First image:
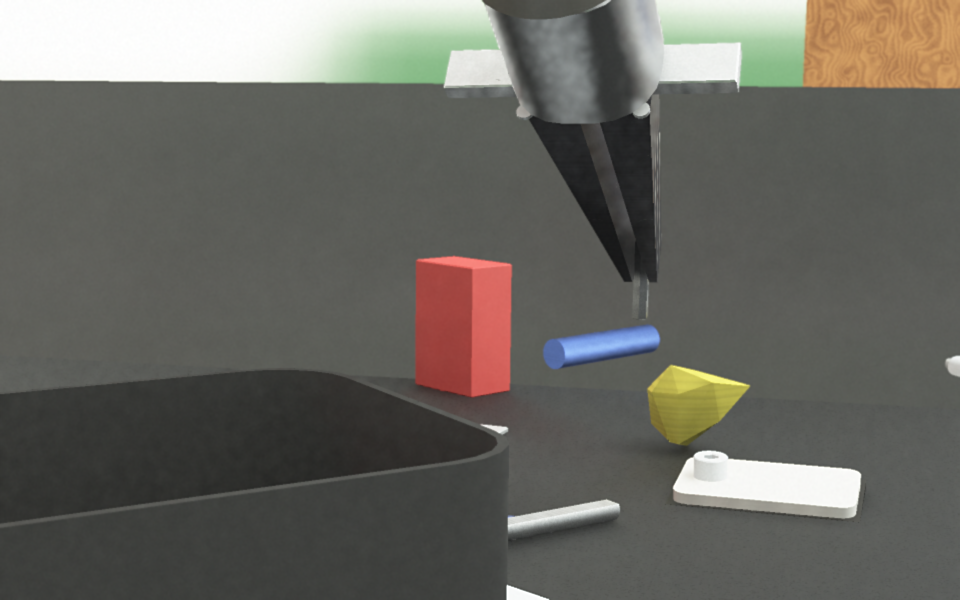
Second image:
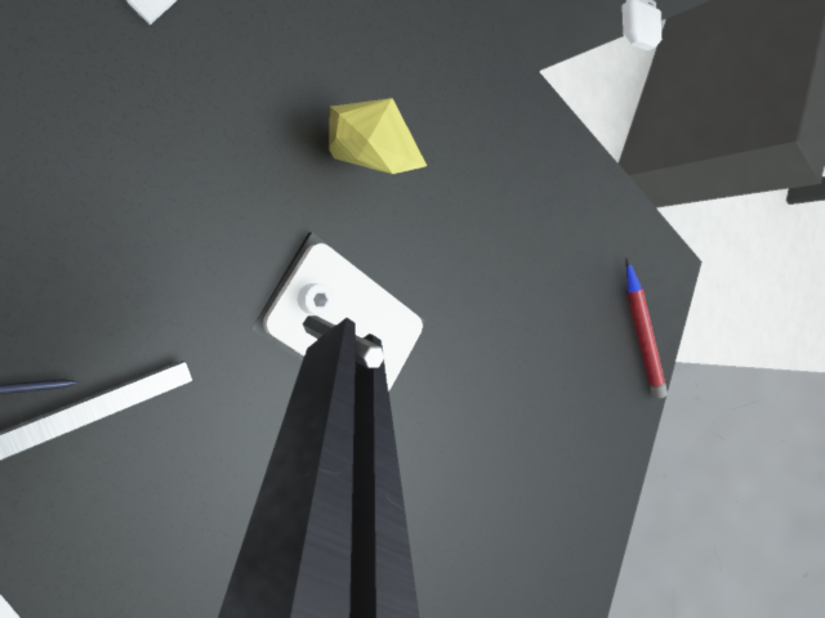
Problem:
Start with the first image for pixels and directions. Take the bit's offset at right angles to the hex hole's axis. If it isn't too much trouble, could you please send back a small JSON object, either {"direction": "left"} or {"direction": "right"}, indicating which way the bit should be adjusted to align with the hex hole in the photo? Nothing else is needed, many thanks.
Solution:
{"direction": "right"}

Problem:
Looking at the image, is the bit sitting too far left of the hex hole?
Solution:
Yes

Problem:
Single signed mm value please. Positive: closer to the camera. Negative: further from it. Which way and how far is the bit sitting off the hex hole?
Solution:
15.7

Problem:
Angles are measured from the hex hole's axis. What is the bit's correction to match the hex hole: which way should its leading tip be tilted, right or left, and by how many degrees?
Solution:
Right, 2 degrees

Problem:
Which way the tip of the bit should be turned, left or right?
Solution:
It should be turned to the right.

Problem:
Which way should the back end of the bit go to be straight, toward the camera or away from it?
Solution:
Away from the camera, by 7°.

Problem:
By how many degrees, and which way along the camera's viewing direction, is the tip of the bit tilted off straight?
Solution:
7° away from the camera
